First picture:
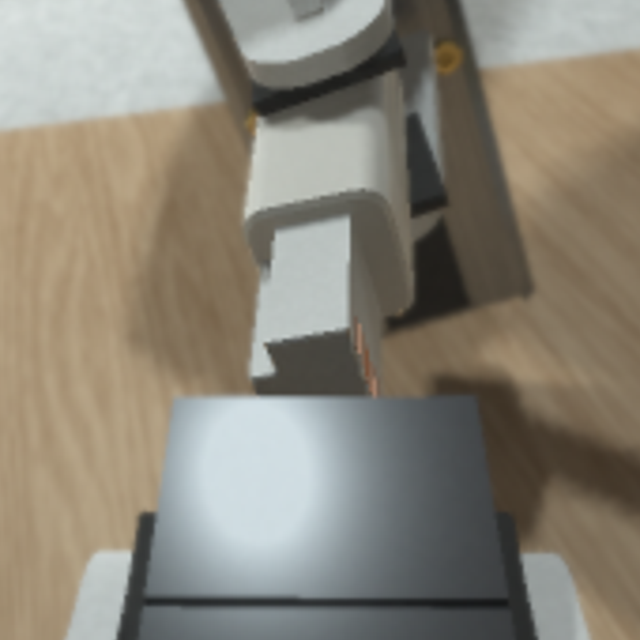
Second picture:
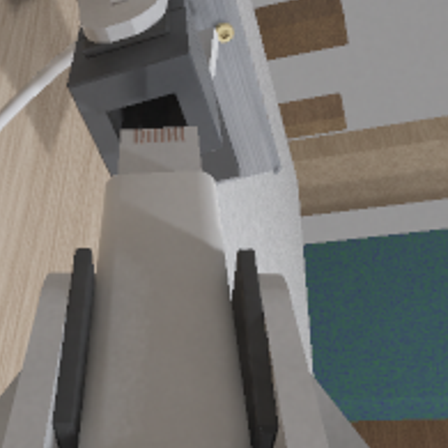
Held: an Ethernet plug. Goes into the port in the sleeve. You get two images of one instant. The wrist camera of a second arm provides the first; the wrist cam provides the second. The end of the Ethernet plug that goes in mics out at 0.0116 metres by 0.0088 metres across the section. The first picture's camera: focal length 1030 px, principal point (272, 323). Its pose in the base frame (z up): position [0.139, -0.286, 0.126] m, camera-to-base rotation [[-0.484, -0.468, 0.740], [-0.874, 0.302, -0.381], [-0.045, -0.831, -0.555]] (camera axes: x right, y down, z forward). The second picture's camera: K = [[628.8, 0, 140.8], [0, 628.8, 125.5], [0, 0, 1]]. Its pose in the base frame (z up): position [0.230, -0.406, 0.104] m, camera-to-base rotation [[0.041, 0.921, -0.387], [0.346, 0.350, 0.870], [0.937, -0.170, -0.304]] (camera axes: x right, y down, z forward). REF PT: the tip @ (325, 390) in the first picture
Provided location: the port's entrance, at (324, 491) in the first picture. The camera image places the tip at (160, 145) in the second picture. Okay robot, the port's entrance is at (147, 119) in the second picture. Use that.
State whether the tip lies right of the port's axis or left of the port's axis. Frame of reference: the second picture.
right
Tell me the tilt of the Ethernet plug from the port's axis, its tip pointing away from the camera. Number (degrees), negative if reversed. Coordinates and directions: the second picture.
2
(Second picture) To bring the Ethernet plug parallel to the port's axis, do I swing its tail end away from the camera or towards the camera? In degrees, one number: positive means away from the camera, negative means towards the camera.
2
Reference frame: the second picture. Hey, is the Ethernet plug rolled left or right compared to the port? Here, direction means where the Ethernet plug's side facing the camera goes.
right
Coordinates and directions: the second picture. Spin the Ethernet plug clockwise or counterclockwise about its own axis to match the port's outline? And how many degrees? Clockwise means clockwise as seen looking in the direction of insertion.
counterclockwise, 15 deg
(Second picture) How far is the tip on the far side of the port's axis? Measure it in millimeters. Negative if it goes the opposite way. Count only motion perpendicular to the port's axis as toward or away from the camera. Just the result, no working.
-1
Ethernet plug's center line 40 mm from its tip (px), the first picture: (335, 120)
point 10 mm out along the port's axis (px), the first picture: (323, 394)
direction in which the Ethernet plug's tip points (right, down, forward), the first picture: [-0.06, 0.67, -0.74]
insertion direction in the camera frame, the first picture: [-0.03, 0.66, -0.75]
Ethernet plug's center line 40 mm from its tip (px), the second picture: (164, 369)
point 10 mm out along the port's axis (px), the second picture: (146, 156)
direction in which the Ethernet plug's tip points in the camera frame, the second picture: [0.01, -0.55, 0.84]
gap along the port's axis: 8 mm
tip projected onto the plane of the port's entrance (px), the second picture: (159, 115)
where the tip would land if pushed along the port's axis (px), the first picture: (326, 471)
